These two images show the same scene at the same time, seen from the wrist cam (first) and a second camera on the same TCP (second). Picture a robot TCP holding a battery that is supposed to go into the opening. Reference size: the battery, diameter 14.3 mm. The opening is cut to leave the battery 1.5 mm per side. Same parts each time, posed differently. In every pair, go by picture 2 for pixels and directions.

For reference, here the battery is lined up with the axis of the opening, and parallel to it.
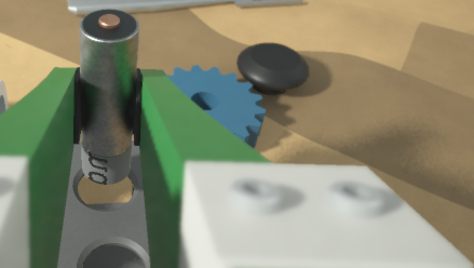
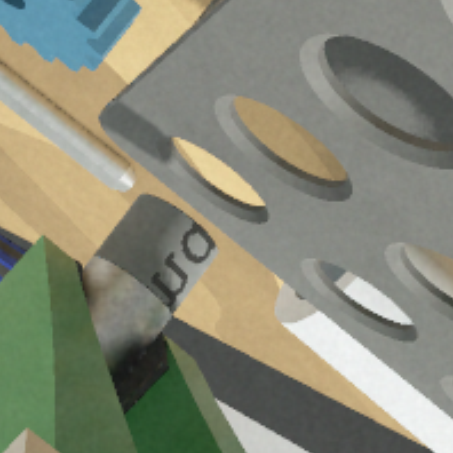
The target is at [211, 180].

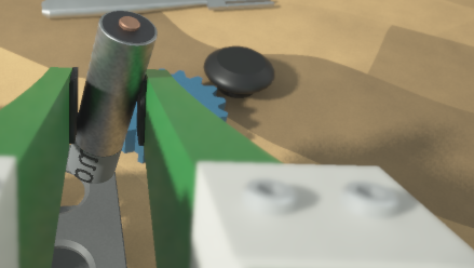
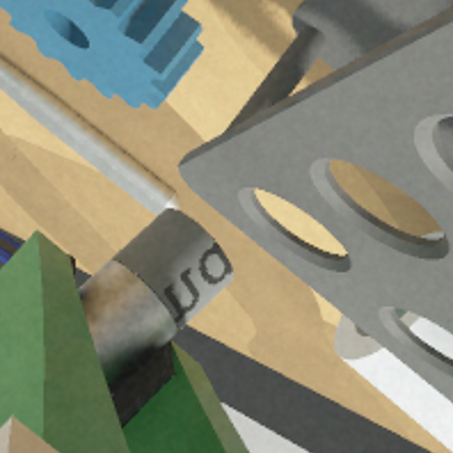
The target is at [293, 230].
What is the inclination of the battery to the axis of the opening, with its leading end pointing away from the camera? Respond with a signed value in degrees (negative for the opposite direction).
3.4

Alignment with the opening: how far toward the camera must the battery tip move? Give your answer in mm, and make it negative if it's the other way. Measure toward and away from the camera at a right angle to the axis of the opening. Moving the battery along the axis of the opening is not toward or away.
-3.6
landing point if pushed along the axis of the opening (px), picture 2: [243, 185]
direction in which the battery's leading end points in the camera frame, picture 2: [0.73, -0.65, 0.23]
